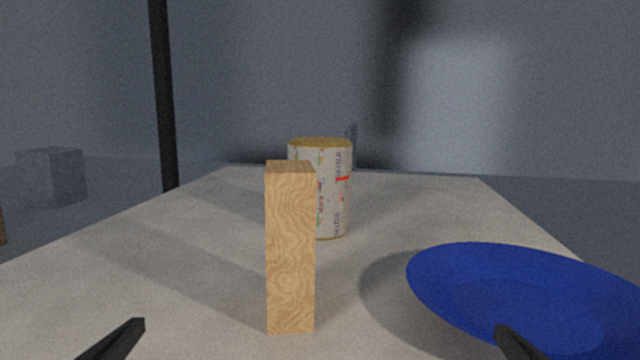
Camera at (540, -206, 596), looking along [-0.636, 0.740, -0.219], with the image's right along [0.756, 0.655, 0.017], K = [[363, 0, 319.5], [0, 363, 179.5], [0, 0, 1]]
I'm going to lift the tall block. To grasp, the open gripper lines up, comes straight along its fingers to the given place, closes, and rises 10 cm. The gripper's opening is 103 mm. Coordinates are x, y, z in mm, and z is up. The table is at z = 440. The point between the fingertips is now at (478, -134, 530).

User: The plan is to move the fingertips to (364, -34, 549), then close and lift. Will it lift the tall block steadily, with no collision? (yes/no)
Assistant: yes
